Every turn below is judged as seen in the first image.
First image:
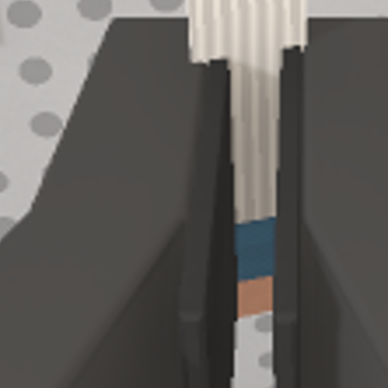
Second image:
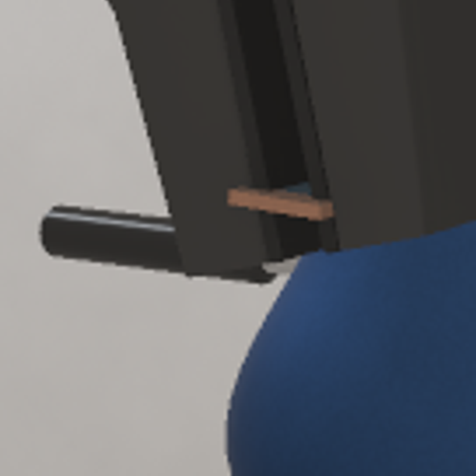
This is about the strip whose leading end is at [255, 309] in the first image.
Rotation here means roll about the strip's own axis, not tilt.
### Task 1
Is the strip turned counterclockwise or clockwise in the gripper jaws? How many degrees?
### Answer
18.6 deg counterclockwise

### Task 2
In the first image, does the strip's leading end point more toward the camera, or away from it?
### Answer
away
